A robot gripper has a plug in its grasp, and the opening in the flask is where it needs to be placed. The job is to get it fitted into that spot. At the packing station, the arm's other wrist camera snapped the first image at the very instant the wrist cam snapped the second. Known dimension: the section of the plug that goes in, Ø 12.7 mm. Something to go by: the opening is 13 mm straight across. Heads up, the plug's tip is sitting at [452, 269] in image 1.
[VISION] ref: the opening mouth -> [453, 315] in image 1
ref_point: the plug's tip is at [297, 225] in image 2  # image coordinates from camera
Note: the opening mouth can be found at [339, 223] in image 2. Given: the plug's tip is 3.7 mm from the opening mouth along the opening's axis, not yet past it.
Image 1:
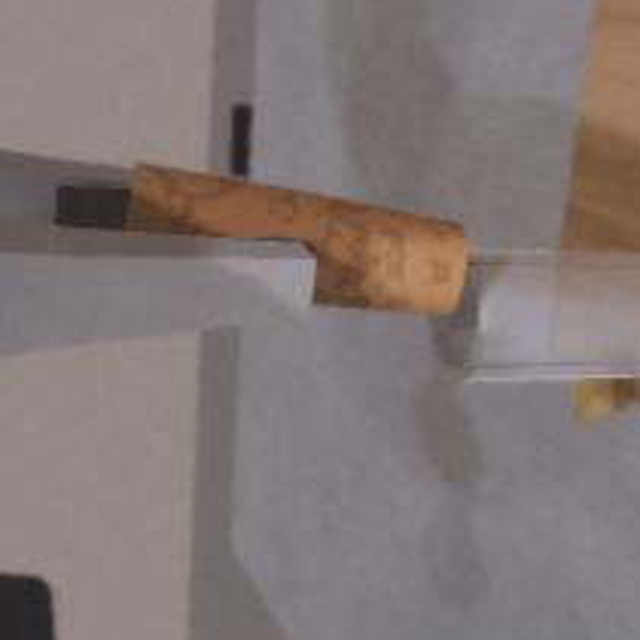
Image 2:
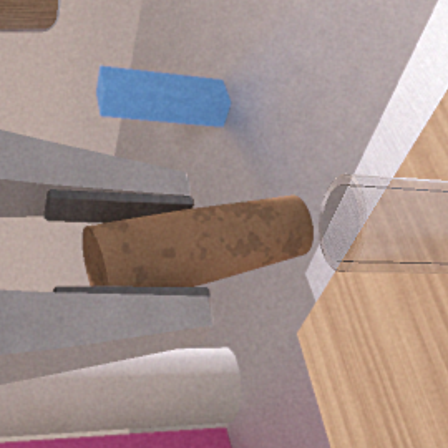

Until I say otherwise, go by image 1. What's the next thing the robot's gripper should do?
Tilt the plug's tail end 8° toward the bottom of the picture and 11° nearer to the camera, pivoting on its tip. Shift the plug 0.5 cm toward the bottom of the picture and 0.7 cm further from the camera. Then slide it straight in.
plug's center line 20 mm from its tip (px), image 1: [281, 245]
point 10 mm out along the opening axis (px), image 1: [378, 315]
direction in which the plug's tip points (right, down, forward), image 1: [0.98, 0.13, 0.17]
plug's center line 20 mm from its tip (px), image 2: [194, 247]
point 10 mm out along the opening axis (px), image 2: [285, 221]
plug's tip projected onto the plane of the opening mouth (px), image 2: [316, 226]
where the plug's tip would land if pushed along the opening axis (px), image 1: [481, 270]
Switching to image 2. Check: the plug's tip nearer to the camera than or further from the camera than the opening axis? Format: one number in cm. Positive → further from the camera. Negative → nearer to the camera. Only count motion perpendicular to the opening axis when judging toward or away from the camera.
0.9
